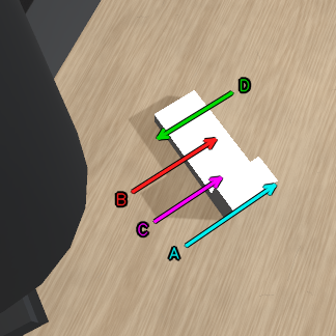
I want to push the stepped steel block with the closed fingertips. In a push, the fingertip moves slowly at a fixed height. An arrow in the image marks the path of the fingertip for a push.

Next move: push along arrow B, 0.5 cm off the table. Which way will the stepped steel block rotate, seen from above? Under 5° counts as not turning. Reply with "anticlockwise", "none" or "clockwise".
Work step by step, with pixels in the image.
The push goes from (132, 191) to (214, 139).
In the image, it goes mostly right.
The center of mass is at (217, 160).
The push's line passes above the center of mass.
Pushing right, above the center of mass, turns it clockwise.
Answer: clockwise
